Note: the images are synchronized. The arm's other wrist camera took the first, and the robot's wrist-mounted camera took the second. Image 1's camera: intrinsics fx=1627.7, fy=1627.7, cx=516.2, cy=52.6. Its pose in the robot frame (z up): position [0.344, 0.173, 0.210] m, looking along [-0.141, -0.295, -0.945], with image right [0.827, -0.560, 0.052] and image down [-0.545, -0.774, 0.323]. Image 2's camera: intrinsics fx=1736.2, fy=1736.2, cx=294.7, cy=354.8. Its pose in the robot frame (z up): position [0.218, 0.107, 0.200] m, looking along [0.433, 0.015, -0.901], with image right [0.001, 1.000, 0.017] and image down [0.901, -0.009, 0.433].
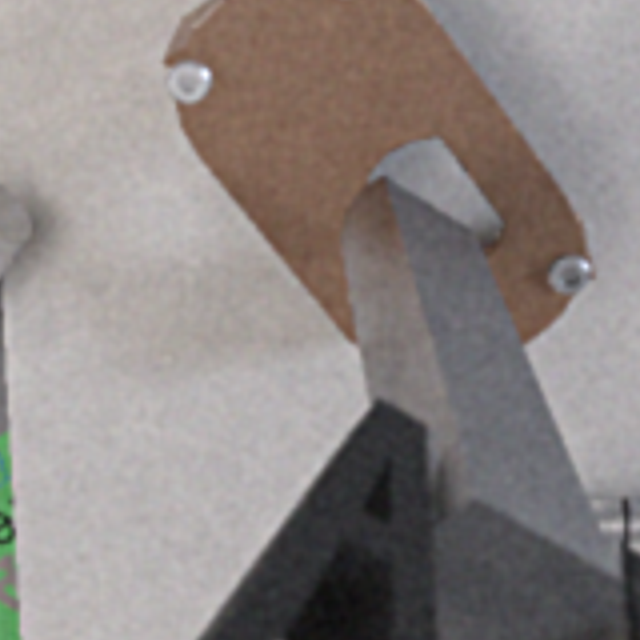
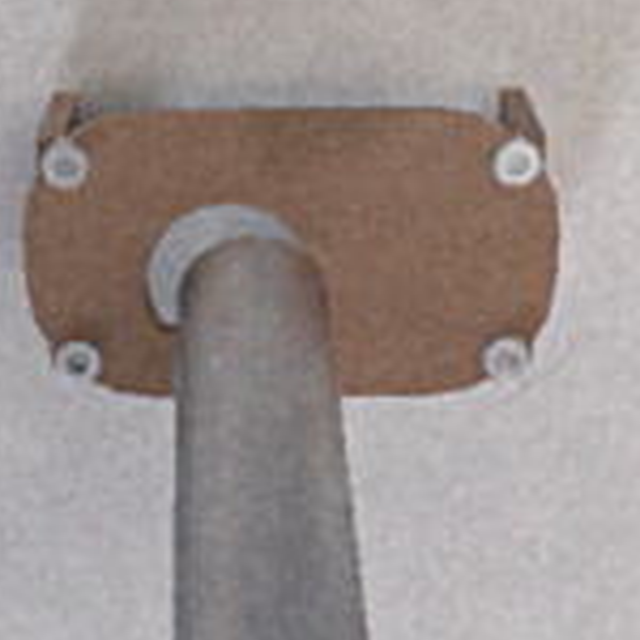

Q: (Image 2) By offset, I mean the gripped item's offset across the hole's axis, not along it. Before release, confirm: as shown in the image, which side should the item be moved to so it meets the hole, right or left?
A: Left
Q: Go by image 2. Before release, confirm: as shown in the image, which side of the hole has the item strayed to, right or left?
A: Right
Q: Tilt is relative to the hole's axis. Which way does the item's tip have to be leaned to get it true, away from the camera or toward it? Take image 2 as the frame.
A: Away
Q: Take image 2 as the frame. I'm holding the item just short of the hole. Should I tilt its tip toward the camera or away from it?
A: Away from the camera.
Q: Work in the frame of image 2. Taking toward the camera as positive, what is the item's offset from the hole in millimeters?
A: 2.4 mm
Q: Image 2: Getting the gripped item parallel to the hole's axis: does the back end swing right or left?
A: Left
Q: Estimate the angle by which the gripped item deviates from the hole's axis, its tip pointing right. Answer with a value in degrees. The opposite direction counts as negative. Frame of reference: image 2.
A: -2
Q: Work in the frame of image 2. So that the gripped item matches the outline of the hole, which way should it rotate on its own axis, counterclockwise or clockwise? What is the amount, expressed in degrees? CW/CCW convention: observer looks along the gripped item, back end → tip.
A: 20° clockwise
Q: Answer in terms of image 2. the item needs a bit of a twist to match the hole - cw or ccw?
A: cw
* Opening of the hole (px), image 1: (435, 208)
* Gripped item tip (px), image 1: (407, 234)
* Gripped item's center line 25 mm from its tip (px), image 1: (430, 308)
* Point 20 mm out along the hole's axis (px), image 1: (436, 279)
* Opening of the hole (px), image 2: (229, 284)
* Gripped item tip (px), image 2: (252, 300)
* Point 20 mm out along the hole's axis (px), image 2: (225, 361)
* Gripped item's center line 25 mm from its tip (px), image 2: (260, 441)
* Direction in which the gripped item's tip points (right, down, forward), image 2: [-0.05, -0.57, 0.82]
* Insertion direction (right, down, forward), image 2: [-0.02, -0.43, 0.90]
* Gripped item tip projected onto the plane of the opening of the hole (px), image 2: (253, 265)
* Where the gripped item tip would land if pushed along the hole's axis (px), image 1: (408, 201)
